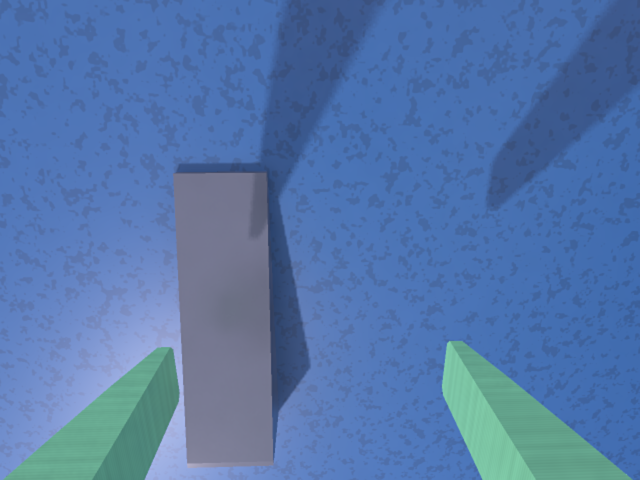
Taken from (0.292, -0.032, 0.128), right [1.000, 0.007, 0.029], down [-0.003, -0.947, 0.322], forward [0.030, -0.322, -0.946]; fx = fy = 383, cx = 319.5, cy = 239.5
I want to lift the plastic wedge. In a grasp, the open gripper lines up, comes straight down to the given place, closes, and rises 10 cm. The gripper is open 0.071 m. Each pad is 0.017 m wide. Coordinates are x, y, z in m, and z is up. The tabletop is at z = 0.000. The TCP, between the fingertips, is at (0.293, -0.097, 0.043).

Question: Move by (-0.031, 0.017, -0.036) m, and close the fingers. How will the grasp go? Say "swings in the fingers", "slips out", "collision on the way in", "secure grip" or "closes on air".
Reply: secure grip

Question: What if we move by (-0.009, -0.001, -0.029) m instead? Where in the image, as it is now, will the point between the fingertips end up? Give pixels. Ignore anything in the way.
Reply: (285, 317)

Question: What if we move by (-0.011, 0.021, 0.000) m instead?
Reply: (267, 297)

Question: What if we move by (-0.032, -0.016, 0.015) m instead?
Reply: (176, 467)

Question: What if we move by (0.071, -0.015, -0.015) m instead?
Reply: (532, 375)

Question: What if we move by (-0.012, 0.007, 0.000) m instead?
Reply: (266, 347)

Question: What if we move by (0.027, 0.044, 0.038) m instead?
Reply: (509, 274)
